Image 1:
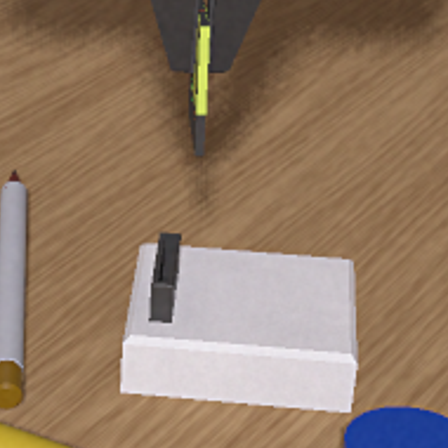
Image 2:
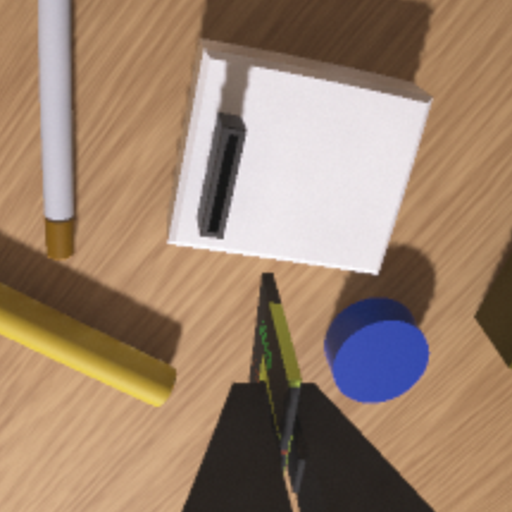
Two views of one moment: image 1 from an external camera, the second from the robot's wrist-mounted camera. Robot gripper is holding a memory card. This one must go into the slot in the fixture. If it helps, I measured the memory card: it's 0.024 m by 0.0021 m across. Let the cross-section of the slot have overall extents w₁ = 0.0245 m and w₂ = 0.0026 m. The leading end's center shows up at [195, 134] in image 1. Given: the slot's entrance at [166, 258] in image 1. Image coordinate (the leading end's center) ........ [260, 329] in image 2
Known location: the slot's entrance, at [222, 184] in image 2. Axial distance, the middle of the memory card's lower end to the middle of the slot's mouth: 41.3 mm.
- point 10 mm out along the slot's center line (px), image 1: [168, 224]
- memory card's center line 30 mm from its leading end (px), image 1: [200, 15]
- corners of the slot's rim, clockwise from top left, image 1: [165, 234], [174, 235], [168, 282], [157, 281]
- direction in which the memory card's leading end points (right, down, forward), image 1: [0.02, 0.84, 0.53]
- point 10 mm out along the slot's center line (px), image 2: [227, 201]
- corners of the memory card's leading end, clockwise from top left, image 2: [261, 272], [273, 272], [259, 381], [248, 381]
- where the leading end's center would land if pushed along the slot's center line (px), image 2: [236, 233]
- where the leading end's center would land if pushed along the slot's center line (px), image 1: [185, 282]
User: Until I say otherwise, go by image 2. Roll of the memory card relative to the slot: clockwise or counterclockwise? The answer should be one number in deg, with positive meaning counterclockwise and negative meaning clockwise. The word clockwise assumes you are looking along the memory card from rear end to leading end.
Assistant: 7
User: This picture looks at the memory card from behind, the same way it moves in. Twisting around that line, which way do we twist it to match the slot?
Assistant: Clockwise.
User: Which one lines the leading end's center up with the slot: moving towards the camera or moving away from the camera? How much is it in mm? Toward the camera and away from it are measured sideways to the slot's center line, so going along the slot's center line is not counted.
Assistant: towards, 12.8 mm
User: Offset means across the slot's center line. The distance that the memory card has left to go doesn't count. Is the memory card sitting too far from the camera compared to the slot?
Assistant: Yes
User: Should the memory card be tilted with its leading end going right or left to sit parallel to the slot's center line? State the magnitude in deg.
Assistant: left, 1°
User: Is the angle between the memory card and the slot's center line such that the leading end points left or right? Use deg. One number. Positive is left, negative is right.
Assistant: -1
